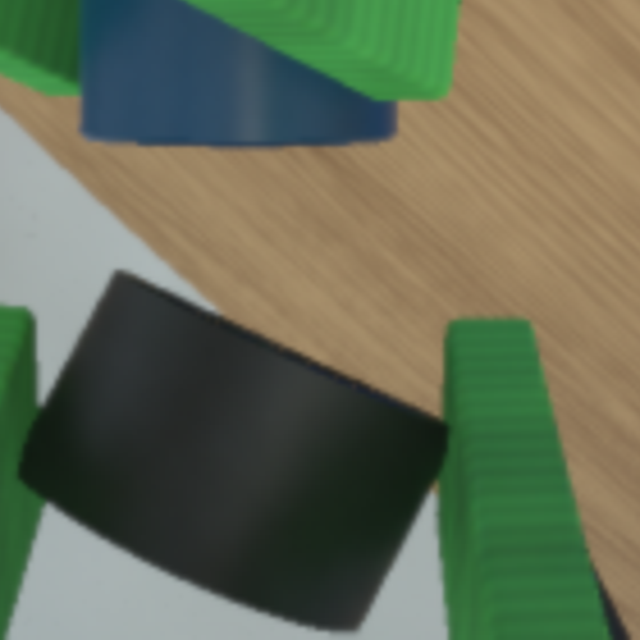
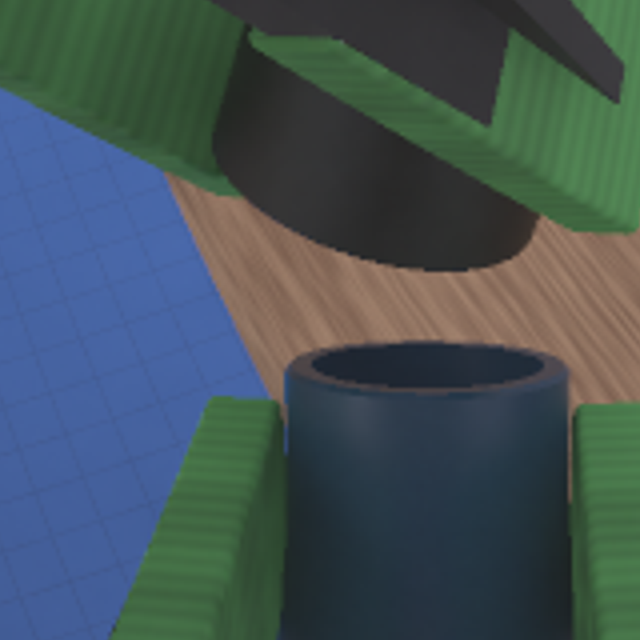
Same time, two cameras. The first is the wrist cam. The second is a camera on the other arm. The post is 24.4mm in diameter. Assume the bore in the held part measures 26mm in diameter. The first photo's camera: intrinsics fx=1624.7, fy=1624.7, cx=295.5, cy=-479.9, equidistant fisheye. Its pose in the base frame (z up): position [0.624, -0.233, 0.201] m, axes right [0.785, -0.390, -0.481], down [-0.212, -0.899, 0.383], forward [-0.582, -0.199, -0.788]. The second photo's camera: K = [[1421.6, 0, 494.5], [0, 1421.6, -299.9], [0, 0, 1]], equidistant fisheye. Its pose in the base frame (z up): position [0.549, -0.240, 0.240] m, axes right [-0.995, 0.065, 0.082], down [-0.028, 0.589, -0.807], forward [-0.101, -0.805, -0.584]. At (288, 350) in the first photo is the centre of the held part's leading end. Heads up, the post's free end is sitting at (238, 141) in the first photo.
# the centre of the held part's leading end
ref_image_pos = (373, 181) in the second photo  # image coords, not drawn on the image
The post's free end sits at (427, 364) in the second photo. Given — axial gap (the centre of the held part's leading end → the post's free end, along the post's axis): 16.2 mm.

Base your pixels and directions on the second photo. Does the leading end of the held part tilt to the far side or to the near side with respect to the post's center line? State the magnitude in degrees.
23° to the far side
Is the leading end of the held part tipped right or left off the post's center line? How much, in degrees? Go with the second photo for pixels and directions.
16° left
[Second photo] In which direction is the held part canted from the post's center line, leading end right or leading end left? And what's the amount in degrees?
16° left
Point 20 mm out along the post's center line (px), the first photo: (239, 391)
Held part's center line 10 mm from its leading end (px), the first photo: (228, 464)
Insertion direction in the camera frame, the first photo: [0.00, -0.94, 0.34]
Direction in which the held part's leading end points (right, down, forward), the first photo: [0.44, -0.79, 0.42]
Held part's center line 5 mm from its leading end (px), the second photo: (389, 131)
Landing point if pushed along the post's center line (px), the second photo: (373, 364)
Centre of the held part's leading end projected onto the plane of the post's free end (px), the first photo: (287, 142)
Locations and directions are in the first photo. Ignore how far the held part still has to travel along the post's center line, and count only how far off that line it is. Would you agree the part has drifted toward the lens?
Yes
